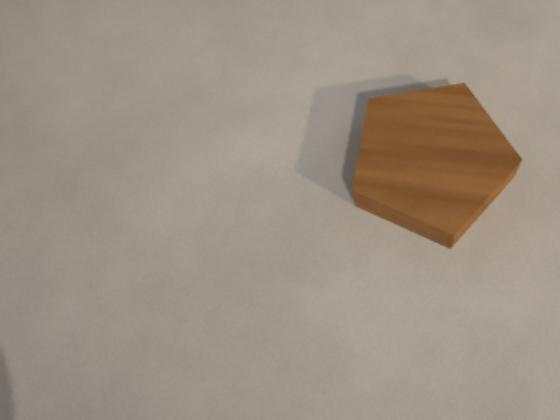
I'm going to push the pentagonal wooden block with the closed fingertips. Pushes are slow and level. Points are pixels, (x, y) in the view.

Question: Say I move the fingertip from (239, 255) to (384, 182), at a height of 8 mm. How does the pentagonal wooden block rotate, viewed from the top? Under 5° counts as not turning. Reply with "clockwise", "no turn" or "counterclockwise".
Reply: no turn
